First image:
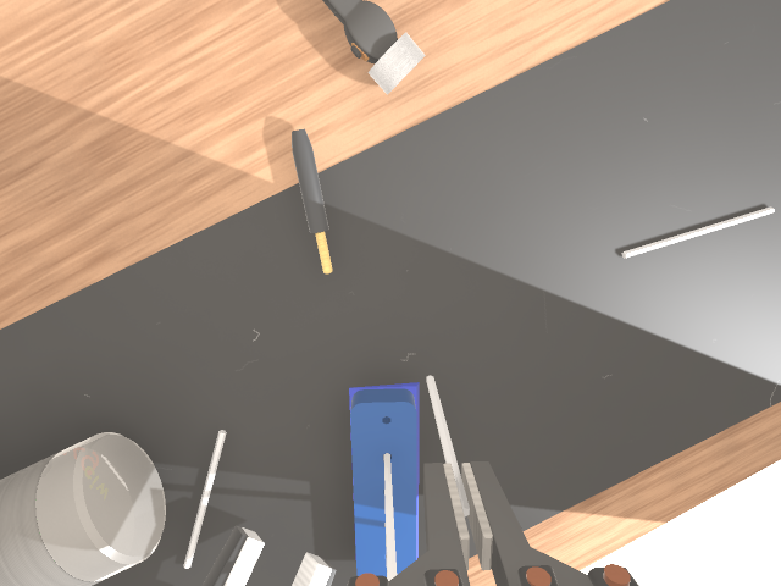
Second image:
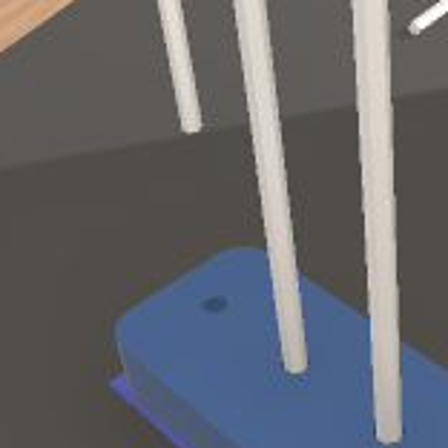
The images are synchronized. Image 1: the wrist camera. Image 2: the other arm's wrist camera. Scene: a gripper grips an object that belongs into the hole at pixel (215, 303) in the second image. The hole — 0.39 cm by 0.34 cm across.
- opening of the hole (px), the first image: (386, 420)
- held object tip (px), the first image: (429, 378)
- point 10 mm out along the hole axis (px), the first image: (387, 433)
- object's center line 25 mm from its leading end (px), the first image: (437, 409)
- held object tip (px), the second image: (192, 128)
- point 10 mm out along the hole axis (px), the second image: (205, 254)
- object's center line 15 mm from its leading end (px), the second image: (177, 48)
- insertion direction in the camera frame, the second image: [0.17, 0.69, 0.70]
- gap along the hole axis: 12 mm
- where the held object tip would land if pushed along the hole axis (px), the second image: (202, 185)
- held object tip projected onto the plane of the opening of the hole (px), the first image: (426, 366)
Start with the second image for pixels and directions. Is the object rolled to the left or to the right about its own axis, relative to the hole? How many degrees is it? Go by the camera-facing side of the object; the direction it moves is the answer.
Unclear from this view: somewhere between 33.0° left and 8.0° right. A closer look or another angle would help.
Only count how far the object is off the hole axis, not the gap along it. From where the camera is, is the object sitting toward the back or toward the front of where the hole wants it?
back
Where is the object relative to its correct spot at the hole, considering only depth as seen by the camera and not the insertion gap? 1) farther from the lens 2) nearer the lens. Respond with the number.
1
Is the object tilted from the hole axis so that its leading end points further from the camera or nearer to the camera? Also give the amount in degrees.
0.0°
